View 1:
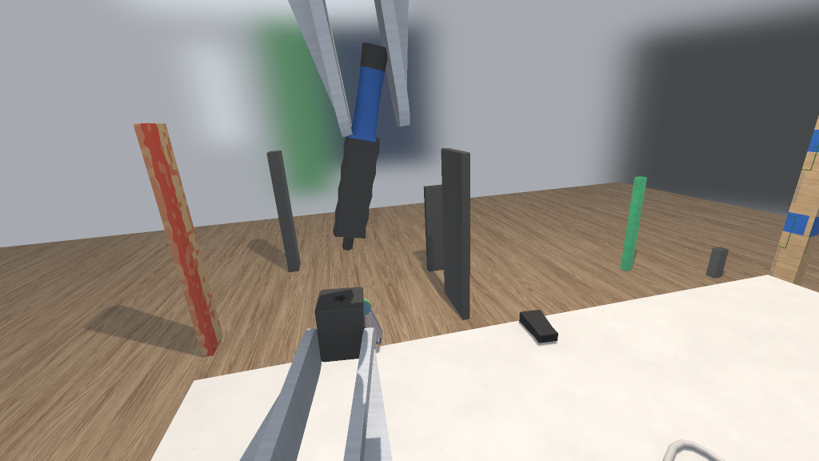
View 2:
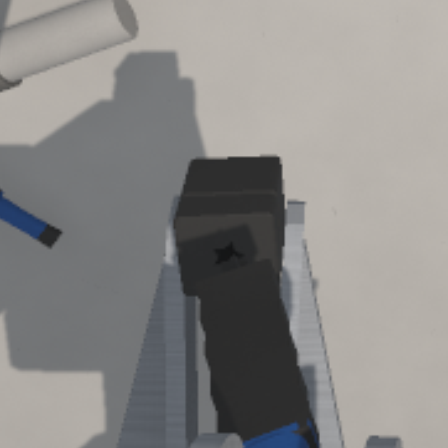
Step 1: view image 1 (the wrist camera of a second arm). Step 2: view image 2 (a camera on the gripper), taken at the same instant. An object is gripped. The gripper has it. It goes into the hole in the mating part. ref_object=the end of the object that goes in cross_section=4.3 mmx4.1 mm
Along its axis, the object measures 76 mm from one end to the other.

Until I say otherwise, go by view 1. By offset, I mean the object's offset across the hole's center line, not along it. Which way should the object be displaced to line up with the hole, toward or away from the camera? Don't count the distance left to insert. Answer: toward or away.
toward
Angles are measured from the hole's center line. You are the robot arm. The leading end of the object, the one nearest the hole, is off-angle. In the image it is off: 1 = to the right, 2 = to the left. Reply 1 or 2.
2
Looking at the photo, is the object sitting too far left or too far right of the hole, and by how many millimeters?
Too far right, 4.4 mm
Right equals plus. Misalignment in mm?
4.4 mm
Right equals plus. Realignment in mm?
-4.4 mm
